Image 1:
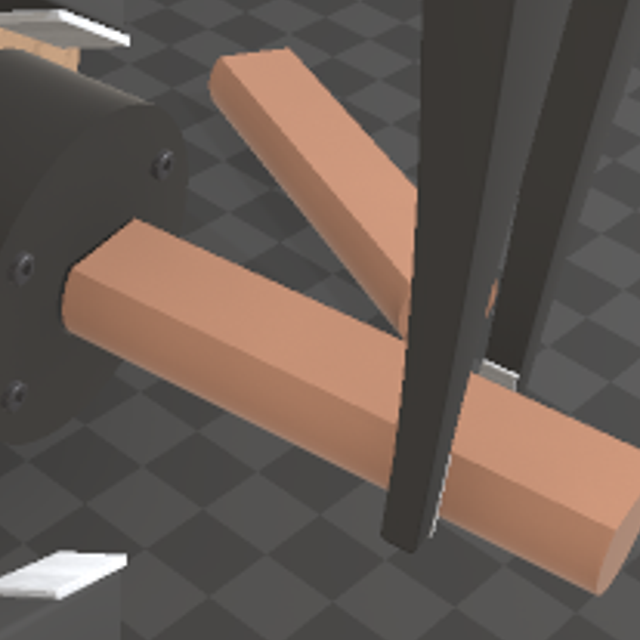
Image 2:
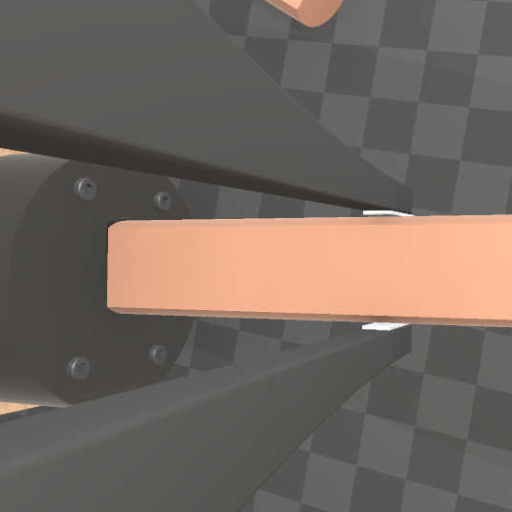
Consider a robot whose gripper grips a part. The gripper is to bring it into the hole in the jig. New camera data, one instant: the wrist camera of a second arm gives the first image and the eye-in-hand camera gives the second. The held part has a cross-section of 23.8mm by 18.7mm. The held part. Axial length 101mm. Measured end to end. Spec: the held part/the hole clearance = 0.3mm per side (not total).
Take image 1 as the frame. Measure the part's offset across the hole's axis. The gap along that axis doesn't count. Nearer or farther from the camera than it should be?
nearer
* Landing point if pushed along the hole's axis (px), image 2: [122, 266]
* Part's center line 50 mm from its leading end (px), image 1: [346, 390]
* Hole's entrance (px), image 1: [97, 273]
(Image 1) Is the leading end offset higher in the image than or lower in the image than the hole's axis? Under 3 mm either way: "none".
none
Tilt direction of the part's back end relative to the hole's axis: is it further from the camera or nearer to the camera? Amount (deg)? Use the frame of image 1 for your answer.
0.0°
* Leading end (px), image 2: [127, 267]
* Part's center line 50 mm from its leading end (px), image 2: [304, 268]
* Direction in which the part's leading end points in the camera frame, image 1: [-0.82, -0.38, 0.42]
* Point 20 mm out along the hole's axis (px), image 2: [192, 264]
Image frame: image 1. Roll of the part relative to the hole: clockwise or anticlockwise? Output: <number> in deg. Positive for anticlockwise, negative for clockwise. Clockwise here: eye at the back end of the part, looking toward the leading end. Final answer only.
1.4
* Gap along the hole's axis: 1.4 mm
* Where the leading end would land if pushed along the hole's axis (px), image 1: [95, 270]
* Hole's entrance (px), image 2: [126, 264]
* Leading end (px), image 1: [102, 273]
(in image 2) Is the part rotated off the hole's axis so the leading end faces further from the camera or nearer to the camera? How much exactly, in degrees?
0.0°
